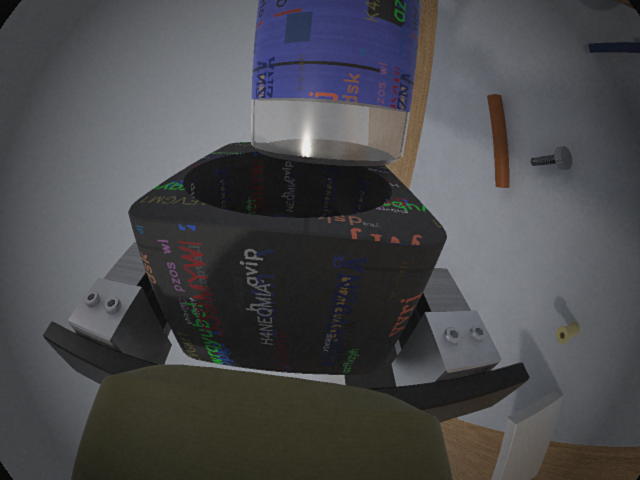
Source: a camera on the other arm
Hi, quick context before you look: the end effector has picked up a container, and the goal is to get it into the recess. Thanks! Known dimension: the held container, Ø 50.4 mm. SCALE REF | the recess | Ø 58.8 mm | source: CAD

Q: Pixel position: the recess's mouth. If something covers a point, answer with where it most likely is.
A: (288, 171)

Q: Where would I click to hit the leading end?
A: (327, 148)

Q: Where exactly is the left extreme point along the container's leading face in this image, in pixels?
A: (259, 146)

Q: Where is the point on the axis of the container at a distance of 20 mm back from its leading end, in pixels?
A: (331, 90)

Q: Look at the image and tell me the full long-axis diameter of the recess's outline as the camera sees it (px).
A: 209

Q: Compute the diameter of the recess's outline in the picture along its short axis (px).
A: 66

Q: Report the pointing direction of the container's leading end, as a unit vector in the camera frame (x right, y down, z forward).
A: [-0.08, 0.84, 0.54]

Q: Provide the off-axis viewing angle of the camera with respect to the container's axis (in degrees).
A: 80.1

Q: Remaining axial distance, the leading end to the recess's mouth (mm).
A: 5.0 mm

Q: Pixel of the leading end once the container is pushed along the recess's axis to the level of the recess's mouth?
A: (325, 162)

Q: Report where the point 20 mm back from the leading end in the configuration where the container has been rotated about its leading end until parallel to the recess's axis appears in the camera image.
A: (334, 91)

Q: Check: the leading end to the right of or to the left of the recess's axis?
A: right

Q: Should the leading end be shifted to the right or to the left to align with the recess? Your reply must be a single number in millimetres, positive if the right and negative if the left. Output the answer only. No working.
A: -11.0

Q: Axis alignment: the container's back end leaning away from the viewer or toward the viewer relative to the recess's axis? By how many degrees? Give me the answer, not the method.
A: 0.0°

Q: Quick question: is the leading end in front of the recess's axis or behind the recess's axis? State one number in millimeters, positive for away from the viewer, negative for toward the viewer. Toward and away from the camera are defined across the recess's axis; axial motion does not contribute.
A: 15.4

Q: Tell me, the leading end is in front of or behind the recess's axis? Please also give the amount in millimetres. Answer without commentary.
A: 15.4 mm behind
